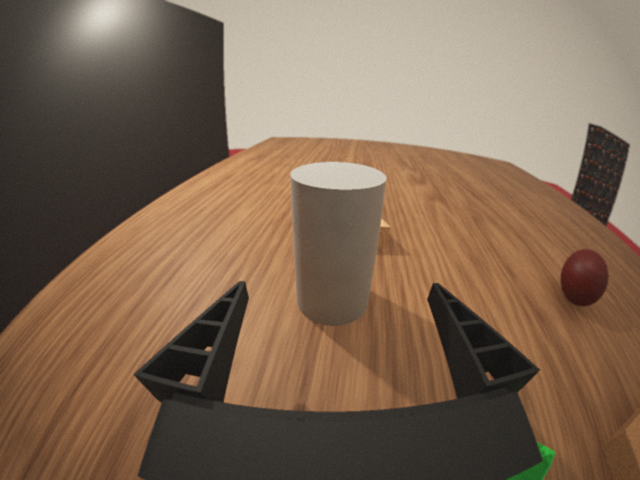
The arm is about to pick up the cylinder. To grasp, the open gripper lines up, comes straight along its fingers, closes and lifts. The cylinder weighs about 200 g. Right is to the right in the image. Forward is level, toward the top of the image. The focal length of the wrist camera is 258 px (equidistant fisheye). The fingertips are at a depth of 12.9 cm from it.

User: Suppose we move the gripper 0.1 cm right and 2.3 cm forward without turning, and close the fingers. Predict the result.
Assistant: It slips out as the fingers close.
